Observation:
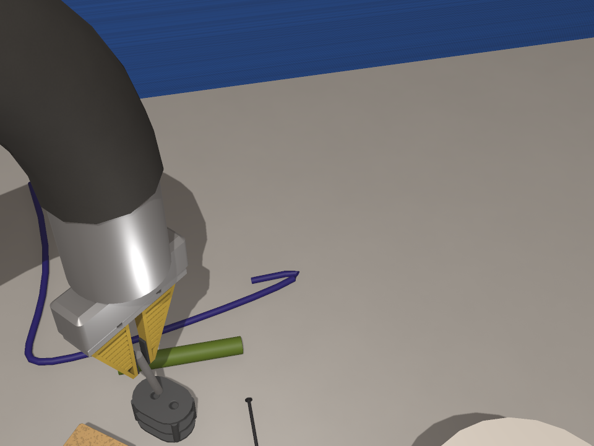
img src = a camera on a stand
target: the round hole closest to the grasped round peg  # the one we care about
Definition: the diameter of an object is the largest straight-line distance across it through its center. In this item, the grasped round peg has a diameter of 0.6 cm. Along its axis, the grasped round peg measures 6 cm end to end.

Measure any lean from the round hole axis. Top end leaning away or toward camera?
toward

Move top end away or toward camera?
away

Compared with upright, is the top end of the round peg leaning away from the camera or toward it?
toward

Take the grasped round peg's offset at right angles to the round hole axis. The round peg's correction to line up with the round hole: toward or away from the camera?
Toward

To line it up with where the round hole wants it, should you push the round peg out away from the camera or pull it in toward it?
Pull in

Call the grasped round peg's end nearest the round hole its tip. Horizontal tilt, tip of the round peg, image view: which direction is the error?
Right

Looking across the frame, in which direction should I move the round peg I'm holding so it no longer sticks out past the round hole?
To the left.

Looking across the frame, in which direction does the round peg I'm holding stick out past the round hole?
To the right.

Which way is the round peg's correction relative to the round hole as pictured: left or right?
Left
